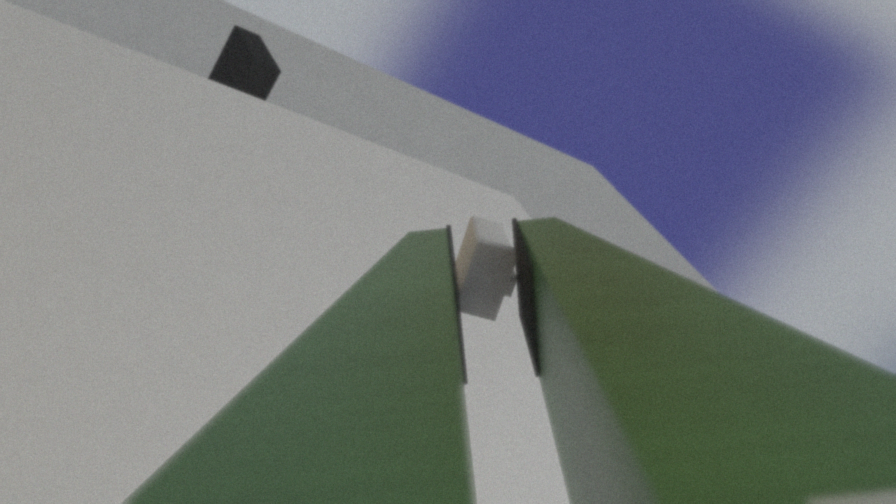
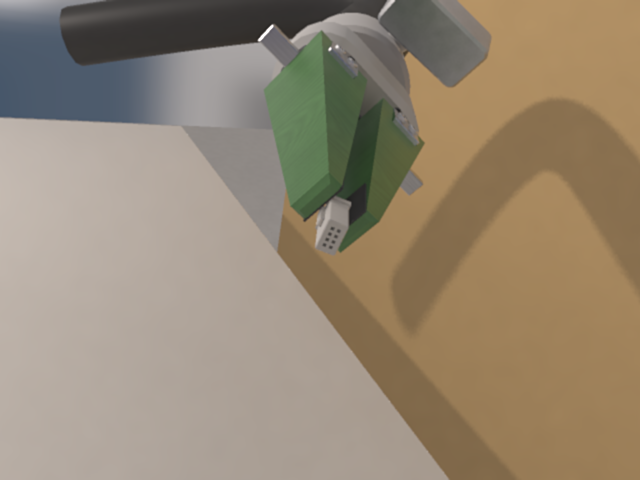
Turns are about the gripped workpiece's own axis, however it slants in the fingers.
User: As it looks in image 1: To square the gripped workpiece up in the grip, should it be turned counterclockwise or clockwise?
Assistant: Counterclockwise

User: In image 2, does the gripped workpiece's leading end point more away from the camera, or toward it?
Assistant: Toward

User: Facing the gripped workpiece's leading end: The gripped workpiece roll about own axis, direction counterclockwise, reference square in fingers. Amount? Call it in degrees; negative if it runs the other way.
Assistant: 23

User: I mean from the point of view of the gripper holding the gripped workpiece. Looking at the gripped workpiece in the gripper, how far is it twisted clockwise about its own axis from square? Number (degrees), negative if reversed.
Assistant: 23
